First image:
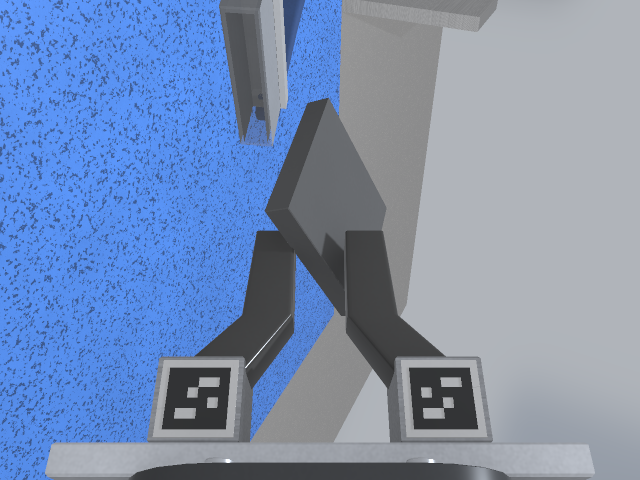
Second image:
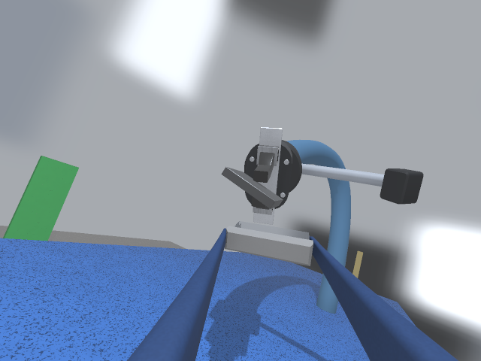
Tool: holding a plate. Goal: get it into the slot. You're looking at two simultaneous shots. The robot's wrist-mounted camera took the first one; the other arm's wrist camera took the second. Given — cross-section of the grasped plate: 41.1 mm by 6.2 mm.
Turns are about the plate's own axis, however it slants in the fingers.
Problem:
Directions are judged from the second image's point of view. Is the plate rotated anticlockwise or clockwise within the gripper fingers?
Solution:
clockwise

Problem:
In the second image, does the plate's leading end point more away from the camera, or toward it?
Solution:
toward

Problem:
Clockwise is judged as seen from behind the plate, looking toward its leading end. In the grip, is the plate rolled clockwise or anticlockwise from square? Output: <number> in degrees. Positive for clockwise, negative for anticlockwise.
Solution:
-26

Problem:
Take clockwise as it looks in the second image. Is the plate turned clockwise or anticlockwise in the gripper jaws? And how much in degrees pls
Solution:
clockwise, 26°
